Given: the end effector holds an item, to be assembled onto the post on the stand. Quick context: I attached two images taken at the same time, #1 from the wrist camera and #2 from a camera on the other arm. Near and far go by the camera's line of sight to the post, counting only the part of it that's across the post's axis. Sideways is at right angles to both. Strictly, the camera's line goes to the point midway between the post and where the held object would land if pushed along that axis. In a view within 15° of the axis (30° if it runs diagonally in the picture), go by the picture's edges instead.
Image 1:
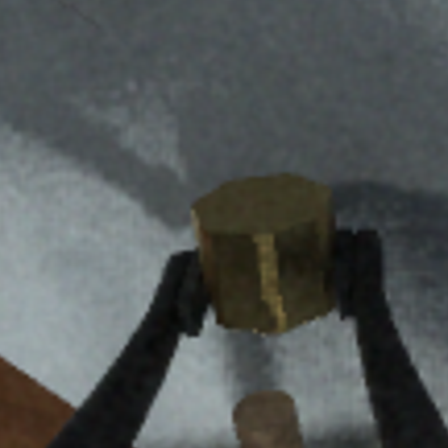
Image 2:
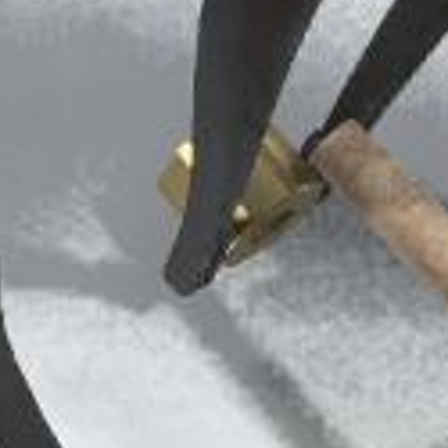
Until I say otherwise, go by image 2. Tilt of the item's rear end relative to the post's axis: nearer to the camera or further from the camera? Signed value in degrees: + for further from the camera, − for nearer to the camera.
1.9
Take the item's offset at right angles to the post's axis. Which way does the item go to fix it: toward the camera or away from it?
Toward the camera, 22 mm.
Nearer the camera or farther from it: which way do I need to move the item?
Nearer the camera.
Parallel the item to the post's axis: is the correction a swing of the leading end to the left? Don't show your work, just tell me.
no
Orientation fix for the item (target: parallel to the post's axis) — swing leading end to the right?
yes
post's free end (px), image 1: (263,409)
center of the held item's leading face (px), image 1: (275,298)
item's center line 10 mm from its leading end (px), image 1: (267,241)
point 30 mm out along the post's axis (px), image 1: (216,203)
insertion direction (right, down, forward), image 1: [0.12, 0.88, 0.45]
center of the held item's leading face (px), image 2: (272,226)
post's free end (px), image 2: (331,141)
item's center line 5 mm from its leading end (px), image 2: (252,203)
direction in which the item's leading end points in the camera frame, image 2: [0.55, 0.76, -0.36]
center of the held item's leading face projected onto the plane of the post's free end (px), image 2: (275,230)
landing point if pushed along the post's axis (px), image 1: (276,302)
